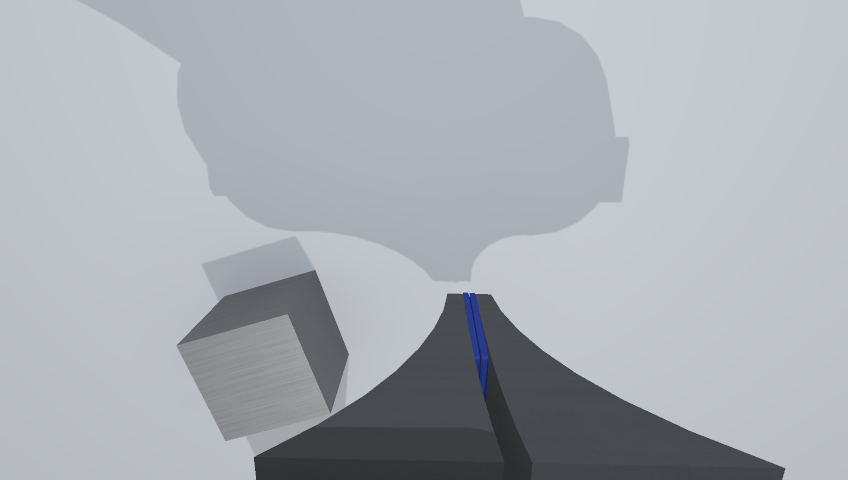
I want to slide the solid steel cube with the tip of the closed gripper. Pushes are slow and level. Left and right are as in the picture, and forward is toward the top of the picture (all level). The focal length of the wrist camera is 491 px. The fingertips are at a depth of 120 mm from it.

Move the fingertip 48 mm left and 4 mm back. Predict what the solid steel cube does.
It slides, and turns counterclockwise by about 20° (seen from above).

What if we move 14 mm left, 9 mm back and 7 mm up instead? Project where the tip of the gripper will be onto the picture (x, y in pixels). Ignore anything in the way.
(408, 362)

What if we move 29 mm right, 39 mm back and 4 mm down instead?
(569, 436)

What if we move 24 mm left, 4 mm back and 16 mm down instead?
(375, 304)

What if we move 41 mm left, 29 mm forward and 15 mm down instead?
(308, 186)

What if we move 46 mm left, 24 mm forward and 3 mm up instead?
(268, 225)

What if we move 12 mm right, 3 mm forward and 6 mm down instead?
(512, 295)
